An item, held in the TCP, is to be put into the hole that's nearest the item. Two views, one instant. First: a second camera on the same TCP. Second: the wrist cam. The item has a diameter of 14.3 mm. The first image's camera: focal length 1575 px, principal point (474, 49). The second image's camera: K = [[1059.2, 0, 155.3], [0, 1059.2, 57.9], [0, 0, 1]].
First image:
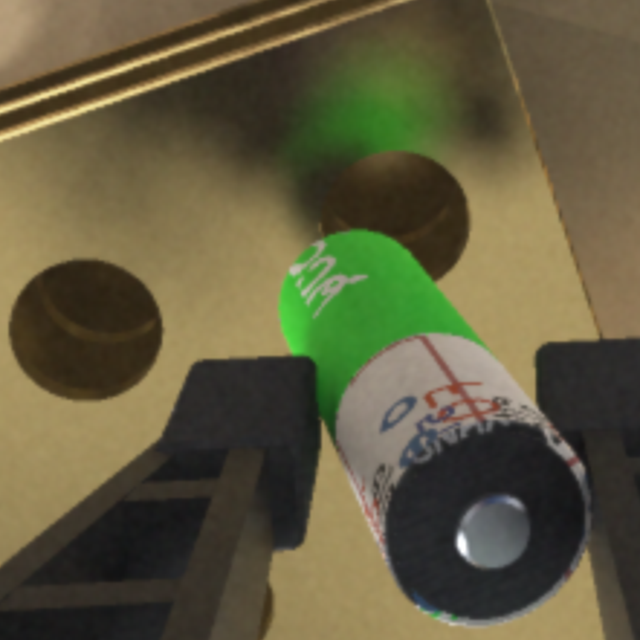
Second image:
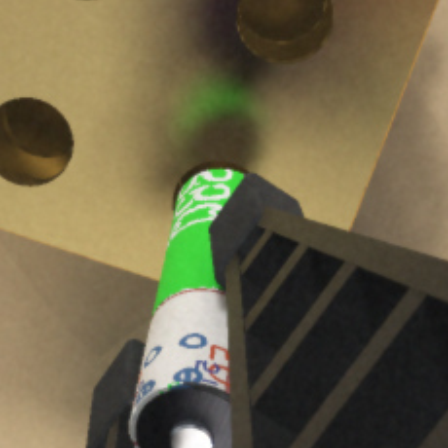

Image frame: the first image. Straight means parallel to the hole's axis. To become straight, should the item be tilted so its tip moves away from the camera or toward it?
It should be tilted so its tip moves toward the camera.

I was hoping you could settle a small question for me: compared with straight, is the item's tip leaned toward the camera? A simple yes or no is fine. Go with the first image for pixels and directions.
No

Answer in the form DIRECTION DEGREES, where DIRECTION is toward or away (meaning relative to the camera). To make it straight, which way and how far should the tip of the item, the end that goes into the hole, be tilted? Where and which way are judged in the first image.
toward 3

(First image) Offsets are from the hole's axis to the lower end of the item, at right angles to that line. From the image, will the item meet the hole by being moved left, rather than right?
No

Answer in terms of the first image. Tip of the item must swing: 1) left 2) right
2

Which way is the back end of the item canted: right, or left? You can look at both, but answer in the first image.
It's canted right.

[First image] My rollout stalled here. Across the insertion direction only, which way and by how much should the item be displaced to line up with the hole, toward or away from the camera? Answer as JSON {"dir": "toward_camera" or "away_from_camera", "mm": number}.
{"dir": "toward_camera", "mm": 2}

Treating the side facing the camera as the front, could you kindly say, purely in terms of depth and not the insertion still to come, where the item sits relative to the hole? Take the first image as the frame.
Behind it

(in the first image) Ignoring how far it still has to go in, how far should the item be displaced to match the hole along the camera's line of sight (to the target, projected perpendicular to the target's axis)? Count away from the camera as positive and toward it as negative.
-2 mm
